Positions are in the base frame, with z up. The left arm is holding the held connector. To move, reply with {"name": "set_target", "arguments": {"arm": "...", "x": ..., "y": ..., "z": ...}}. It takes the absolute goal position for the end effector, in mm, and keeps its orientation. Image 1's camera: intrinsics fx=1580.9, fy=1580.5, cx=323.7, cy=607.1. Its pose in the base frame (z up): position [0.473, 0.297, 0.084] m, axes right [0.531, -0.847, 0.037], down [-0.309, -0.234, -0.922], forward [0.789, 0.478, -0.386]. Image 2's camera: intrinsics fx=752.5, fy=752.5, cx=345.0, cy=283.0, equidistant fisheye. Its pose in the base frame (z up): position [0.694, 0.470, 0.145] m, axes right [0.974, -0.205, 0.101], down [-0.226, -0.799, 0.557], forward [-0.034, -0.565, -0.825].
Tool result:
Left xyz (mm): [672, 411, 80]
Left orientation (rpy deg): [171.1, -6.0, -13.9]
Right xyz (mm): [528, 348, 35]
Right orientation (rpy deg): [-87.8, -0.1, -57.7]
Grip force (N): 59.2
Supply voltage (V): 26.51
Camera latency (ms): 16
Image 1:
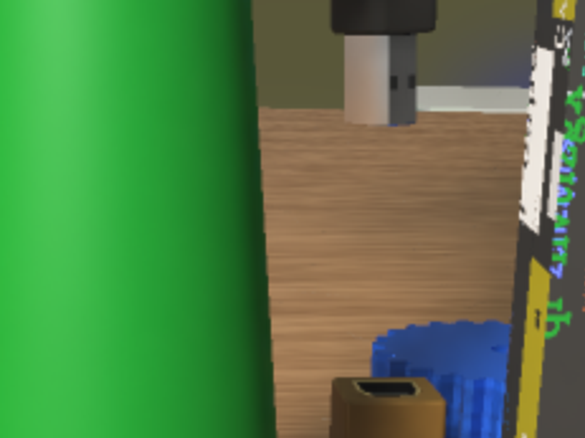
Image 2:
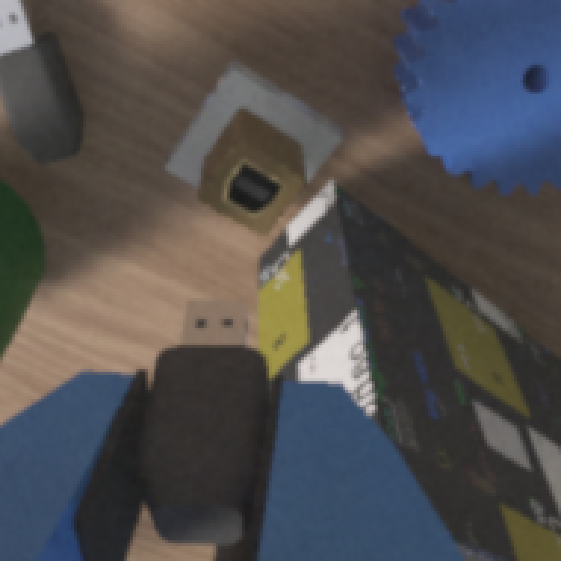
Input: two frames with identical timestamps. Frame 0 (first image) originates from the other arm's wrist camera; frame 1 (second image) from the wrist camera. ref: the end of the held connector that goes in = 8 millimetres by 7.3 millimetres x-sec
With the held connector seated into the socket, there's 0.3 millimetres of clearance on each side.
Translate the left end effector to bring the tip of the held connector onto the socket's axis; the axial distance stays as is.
{"name": "set_target", "arguments": {"arm": "left", "x": 676, "y": 410, "z": 80}}
